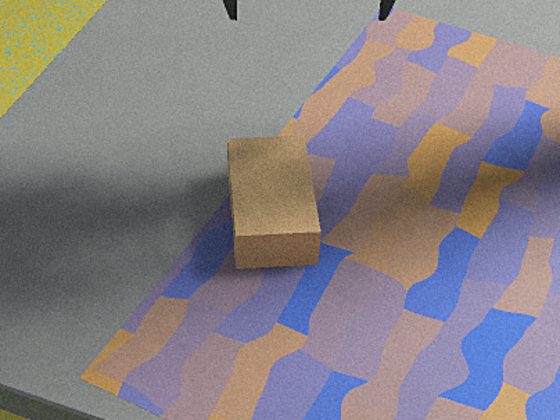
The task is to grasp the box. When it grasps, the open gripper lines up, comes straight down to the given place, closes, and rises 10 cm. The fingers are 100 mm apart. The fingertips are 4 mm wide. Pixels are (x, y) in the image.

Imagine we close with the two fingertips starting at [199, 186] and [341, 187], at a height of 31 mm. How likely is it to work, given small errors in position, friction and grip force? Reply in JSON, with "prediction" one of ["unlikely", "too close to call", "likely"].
{"prediction": "too close to call"}
